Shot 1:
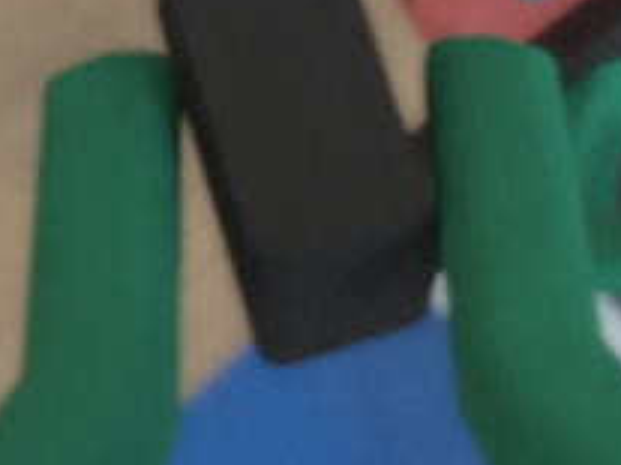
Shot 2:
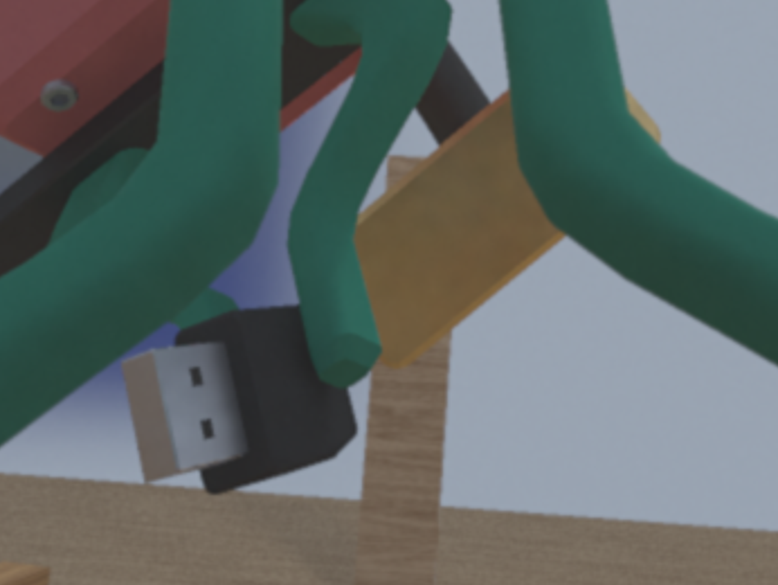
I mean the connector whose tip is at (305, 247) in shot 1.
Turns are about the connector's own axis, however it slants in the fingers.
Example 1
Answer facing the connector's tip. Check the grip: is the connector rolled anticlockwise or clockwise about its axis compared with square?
clockwise
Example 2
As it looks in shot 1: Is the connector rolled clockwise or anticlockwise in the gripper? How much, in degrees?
14° anticlockwise
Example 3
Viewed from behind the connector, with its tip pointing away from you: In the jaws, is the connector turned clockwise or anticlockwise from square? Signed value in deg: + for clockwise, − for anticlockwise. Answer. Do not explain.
-14
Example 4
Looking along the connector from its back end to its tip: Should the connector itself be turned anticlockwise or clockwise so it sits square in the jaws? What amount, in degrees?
14° clockwise
